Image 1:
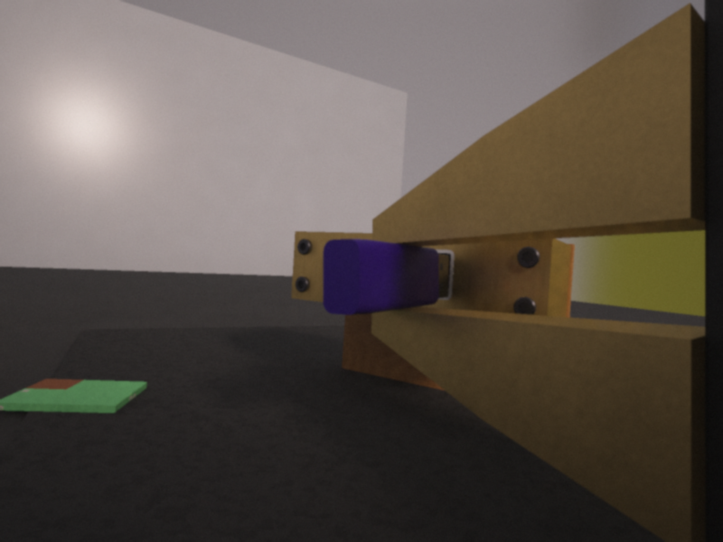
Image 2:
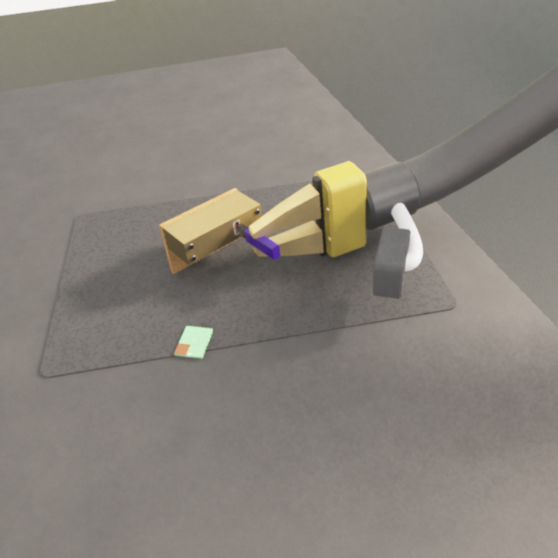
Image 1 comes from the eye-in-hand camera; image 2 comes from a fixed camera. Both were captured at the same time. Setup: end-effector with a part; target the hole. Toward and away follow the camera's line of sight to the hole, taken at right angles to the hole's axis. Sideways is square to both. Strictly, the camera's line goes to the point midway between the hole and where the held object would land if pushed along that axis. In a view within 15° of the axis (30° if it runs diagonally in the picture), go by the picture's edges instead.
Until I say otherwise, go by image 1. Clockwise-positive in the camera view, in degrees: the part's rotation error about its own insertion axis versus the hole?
-4°

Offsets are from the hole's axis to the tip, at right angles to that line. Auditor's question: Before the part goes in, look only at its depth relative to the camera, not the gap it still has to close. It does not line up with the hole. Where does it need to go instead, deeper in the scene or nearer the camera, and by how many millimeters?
Deeper in the scene, 1.3 mm

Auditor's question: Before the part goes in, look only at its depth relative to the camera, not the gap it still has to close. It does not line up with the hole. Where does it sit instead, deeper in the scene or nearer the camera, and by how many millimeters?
Nearer the camera, 1.3 mm

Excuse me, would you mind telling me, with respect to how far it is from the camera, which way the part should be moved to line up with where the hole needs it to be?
Farther from the camera
